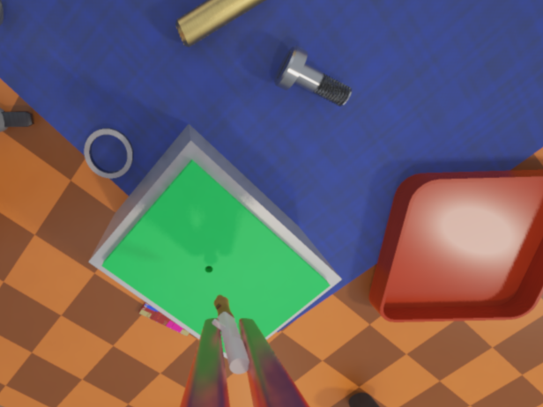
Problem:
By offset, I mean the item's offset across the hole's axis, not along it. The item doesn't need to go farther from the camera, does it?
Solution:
No, it doesn't.
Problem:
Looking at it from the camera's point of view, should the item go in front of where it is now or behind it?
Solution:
front
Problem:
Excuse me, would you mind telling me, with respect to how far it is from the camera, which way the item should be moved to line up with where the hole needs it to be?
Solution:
Nearer the camera
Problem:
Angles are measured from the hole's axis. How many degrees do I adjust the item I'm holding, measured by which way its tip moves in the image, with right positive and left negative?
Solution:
3.8°
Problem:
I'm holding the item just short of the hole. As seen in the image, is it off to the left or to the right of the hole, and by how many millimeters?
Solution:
To the right, 3.3 mm
